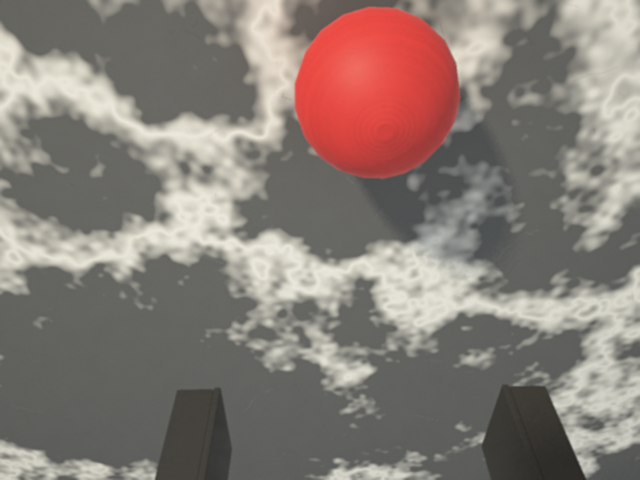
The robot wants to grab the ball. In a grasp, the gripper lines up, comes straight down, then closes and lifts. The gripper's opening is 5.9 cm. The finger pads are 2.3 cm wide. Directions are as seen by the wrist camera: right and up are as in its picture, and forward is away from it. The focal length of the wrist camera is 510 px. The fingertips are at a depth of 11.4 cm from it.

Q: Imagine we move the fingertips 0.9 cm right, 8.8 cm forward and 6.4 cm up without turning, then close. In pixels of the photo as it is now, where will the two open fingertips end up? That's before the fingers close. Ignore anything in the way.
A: [289, 178] and [438, 177]

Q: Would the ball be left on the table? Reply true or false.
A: true

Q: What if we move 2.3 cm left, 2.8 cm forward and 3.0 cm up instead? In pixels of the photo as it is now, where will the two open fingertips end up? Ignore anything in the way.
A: [163, 276] and [375, 274]

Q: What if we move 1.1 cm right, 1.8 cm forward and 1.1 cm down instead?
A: [281, 435] and [508, 433]

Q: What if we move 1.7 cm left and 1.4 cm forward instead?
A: [169, 399] and [404, 396]

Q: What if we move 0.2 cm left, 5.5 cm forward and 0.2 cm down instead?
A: [251, 367] and [429, 365]

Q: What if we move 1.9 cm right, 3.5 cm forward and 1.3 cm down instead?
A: [315, 420] and [516, 418]

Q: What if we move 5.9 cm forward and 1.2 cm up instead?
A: [258, 321] and [432, 320]

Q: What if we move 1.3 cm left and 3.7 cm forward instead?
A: [205, 375] and [404, 372]
